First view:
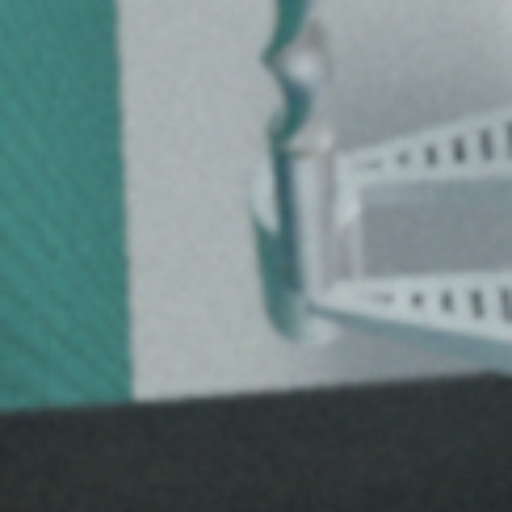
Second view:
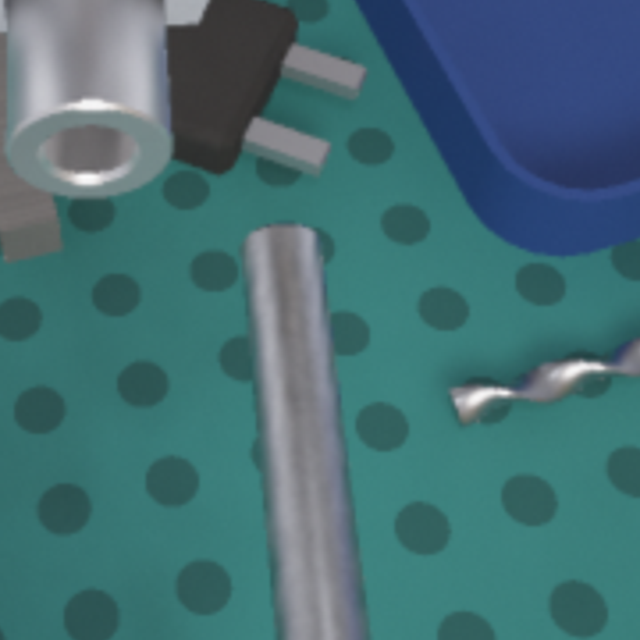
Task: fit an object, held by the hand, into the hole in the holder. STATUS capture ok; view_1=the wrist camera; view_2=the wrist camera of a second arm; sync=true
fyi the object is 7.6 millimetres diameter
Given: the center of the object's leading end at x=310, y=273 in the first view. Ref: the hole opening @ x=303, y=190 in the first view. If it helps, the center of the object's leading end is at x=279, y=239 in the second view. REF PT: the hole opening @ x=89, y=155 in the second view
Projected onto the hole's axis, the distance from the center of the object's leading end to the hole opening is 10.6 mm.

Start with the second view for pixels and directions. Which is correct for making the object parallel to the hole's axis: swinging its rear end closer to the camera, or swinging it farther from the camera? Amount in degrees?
0 degrees
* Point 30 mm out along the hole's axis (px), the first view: x=296, y=89
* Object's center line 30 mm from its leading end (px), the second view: x=313, y=549
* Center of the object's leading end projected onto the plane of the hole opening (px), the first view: x=312, y=302
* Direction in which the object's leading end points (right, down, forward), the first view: [0.02, 0.45, 0.89]
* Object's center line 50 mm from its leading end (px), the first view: x=298, y=91
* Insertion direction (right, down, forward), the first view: [0.02, 0.45, 0.89]
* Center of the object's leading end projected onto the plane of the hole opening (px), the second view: x=269, y=146
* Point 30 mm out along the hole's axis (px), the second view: x=96, y=438
